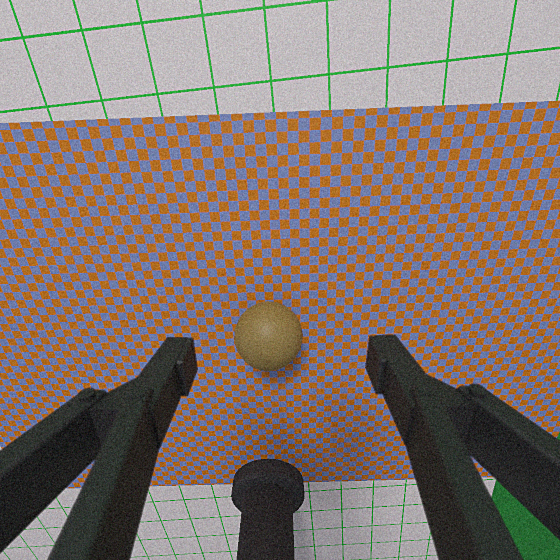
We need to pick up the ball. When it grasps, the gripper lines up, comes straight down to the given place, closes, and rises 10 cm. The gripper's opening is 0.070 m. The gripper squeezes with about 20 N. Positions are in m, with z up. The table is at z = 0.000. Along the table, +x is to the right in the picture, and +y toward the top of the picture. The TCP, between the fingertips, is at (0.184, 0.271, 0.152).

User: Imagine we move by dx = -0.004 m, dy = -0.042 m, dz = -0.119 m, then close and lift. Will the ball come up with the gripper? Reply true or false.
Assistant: false

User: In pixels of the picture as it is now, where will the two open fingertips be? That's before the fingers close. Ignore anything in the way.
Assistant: (232, 307) and (317, 306)
